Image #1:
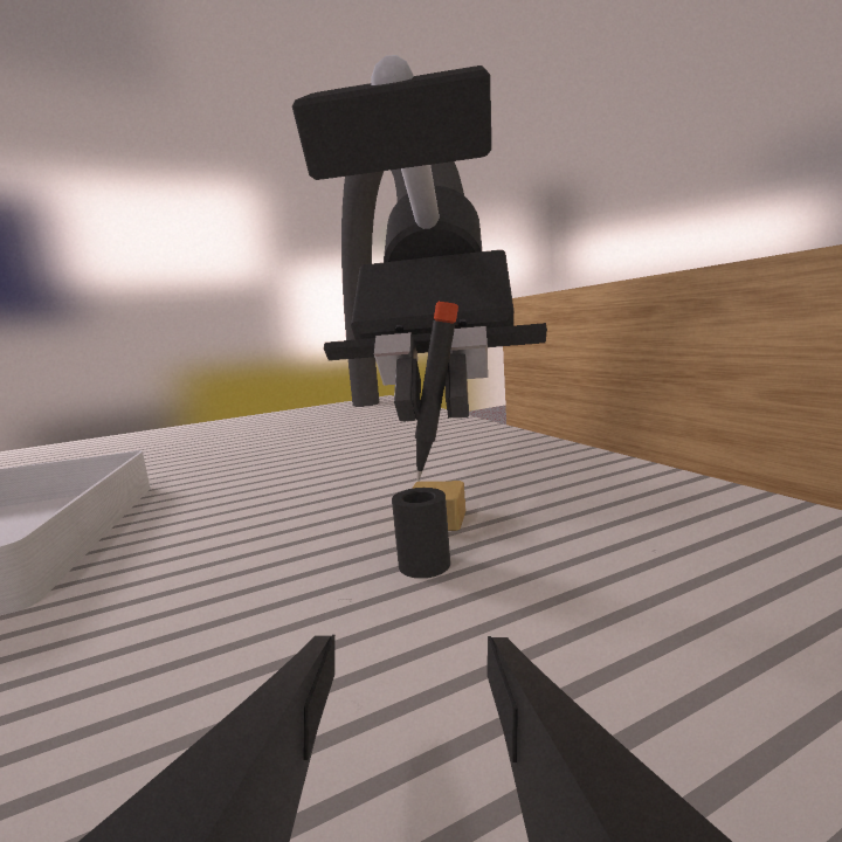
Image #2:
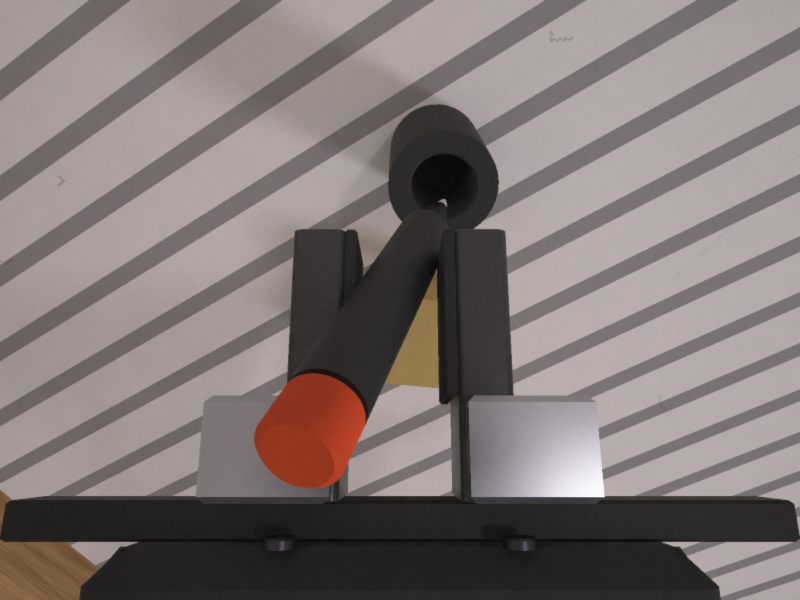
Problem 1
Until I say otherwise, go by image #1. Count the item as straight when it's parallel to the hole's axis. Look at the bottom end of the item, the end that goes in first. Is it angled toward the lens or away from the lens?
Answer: away
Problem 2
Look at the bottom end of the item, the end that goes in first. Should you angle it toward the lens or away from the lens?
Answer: toward
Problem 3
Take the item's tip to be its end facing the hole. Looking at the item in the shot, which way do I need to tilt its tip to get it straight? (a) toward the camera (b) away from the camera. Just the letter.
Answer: a
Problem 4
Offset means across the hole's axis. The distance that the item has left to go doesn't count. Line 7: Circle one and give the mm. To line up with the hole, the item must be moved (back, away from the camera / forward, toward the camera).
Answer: Forward, toward the camera, 0.9 mm
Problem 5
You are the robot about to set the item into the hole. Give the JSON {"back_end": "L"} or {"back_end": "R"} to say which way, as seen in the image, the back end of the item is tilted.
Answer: {"back_end": "R"}
